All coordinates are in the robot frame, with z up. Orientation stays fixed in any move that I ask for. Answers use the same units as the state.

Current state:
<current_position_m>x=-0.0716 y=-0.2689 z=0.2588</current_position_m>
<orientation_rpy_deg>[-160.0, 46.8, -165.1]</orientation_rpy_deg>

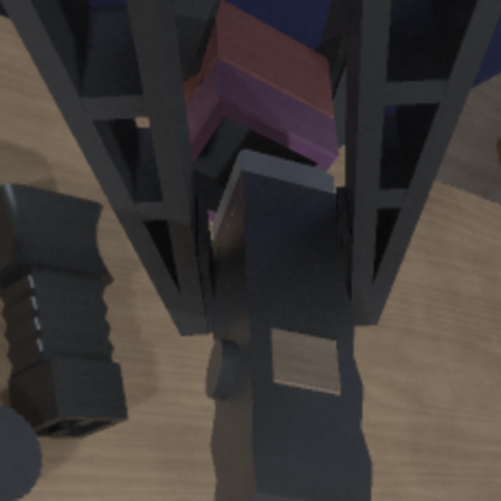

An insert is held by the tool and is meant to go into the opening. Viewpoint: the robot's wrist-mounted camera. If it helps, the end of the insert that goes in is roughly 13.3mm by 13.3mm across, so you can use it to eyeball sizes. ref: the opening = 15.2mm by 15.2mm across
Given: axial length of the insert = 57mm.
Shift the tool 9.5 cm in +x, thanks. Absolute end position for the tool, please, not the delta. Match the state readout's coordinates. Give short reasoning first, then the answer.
Now at x=-0.0716 y=-0.2689 z=0.2588
Move by x=0.0950 y=0.0000 z=0.0000
x: -0.0716 + 0.0950 = 0.0234
y: -0.2689 + 0.0000 = -0.2689
z: 0.2588 + 0.0000 = 0.2588
So: x=0.0234 y=-0.2689 z=0.2588
